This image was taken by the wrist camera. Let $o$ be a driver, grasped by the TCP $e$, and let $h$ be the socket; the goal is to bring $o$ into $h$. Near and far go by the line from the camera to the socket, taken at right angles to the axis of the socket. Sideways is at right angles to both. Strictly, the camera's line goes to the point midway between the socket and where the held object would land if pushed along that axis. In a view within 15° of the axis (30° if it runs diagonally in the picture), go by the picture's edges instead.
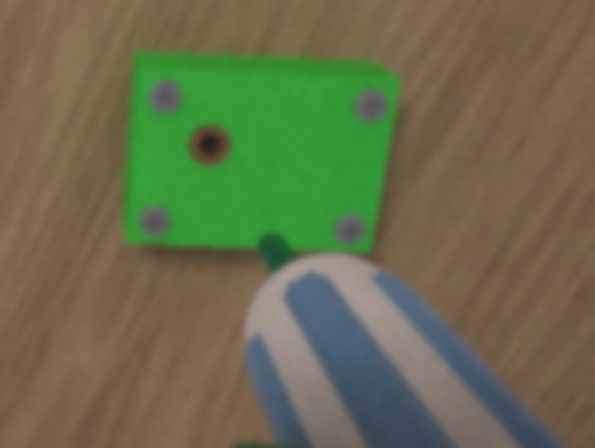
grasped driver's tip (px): (270, 244)
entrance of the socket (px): (210, 146)
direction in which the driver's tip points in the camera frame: [0.03, -0.29, 0.96]
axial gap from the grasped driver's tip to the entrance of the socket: 57.8 mm
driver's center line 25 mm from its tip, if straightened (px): (310, 321)
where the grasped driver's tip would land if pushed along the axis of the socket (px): (214, 137)
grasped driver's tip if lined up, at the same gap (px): (264, 256)

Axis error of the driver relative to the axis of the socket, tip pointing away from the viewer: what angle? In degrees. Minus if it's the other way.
+5

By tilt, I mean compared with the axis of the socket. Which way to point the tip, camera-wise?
Toward the camera.

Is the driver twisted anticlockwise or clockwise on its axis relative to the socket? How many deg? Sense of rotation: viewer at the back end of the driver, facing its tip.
Can't tell exactly from this view: probably between 16° clockwise and 24° anticlockwise. I'd look again from closer, or from another side.
